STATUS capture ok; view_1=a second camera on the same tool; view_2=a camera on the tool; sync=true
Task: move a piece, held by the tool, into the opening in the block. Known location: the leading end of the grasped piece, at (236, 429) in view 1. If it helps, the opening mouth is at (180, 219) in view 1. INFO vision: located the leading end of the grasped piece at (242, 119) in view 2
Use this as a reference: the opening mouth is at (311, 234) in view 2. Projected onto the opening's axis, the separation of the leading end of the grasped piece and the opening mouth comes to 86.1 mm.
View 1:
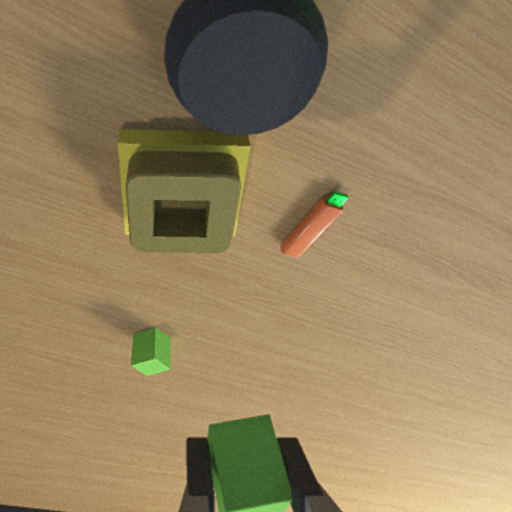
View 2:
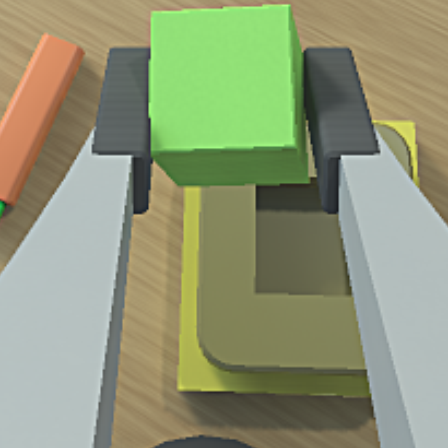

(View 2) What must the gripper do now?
Tilt the piece's back end 9 degrees right, pivoting on its leading end. Shift the piece 18.1 mm right and 4.1 mm down in the image. Then push it straight in.
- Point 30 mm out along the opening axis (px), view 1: (180, 275)
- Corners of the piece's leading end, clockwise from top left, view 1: (208, 423), (269, 413), (262, 434), (206, 444)
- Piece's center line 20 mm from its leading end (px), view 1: (253, 501)
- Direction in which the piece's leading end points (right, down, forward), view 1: [-0.16, -0.70, 0.70]
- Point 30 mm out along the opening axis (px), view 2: (325, 211)
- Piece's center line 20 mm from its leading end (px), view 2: (223, 83)
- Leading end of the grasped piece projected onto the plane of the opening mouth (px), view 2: (229, 215)
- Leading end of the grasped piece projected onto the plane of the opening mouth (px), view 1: (220, 225)
